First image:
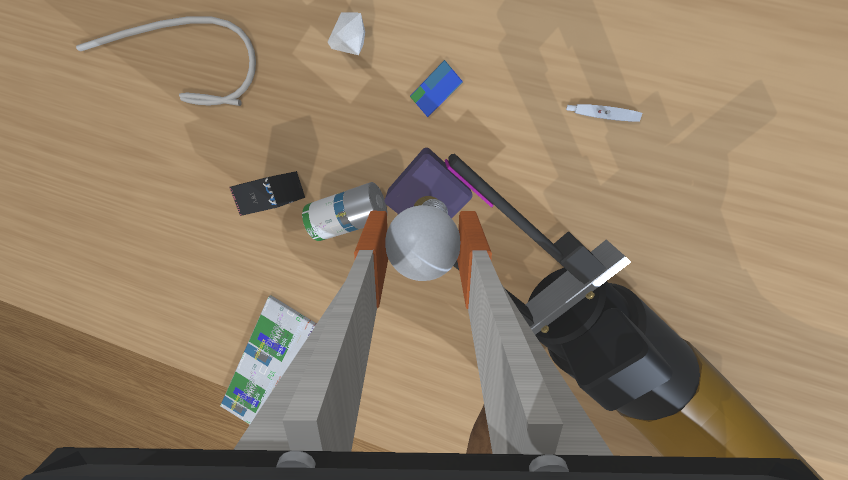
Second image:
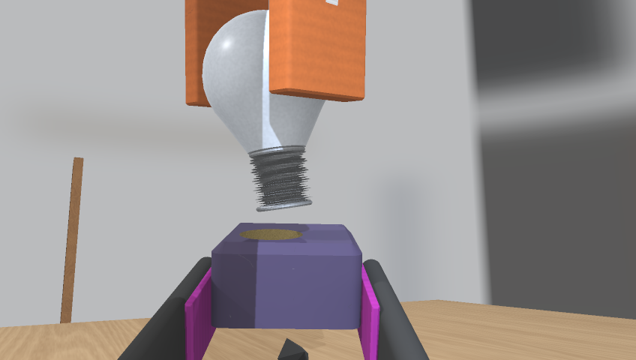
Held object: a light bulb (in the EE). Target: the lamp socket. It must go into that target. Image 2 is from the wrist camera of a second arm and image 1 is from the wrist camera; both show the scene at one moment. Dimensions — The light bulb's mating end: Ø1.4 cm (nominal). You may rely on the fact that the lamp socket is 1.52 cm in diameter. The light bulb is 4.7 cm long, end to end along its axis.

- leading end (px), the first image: (434, 211)
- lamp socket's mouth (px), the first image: (428, 210)
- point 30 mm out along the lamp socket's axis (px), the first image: (428, 235)
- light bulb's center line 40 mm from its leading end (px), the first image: (419, 253)
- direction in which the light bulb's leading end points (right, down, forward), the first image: [0.18, -0.47, 0.86]
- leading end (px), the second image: (284, 208)
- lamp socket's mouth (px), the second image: (271, 234)
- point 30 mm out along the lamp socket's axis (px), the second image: (273, 108)
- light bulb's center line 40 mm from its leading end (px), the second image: (262, 43)
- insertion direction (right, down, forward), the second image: [-0.02, 1.00, 0.06]
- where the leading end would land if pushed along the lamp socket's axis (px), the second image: (284, 235)
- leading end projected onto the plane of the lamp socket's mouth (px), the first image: (433, 207)

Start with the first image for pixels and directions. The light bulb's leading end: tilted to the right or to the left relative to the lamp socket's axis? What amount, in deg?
right, 10 degrees

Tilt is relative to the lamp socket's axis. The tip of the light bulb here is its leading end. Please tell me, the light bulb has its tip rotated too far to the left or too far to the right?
Too far to the right.

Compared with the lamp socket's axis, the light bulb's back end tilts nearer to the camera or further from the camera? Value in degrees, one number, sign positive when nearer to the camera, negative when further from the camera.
-3

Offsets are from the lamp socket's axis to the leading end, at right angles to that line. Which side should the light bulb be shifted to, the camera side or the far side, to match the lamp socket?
The far side, 1.6 mm.

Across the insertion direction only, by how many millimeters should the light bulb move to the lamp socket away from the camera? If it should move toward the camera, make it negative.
+1.6 mm

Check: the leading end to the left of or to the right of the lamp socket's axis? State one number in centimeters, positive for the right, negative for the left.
+0.29

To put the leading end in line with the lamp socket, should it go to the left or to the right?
left

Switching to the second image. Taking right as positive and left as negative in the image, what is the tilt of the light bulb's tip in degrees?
8°

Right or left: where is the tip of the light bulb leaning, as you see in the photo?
right

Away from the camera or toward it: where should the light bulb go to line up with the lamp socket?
Away from it
